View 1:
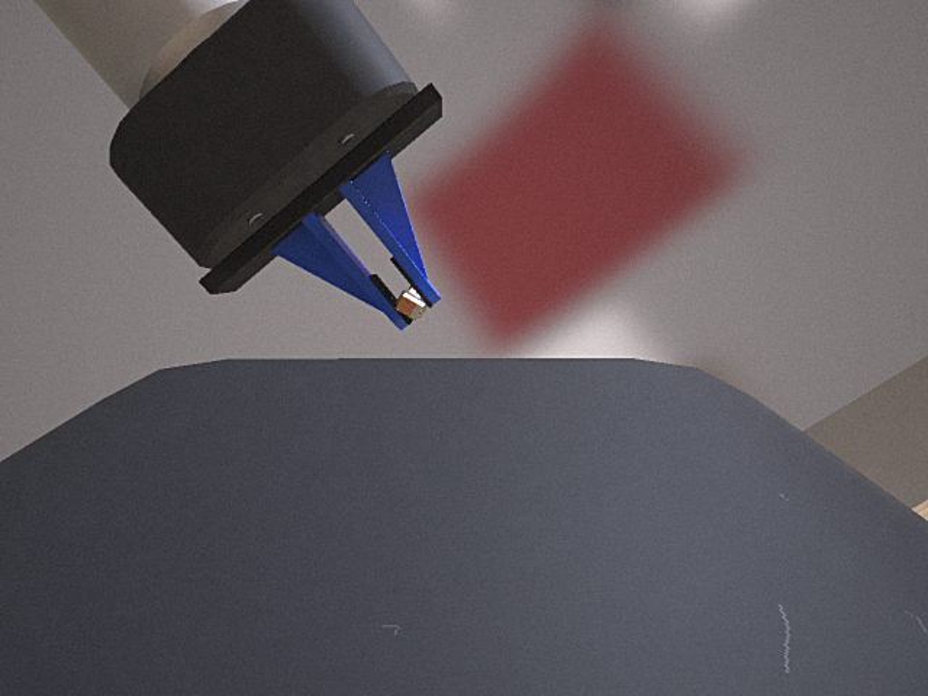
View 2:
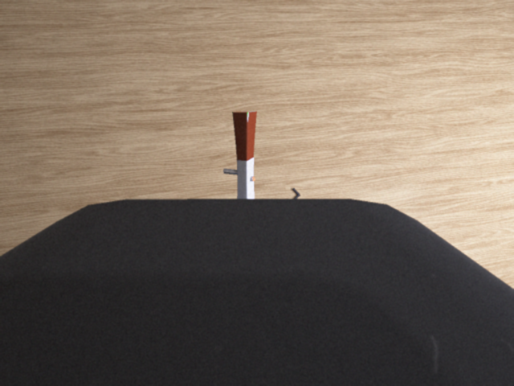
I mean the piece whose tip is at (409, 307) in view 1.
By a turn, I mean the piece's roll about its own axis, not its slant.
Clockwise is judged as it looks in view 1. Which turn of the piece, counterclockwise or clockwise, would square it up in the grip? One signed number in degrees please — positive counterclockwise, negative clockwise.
-20

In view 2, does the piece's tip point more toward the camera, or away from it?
Away
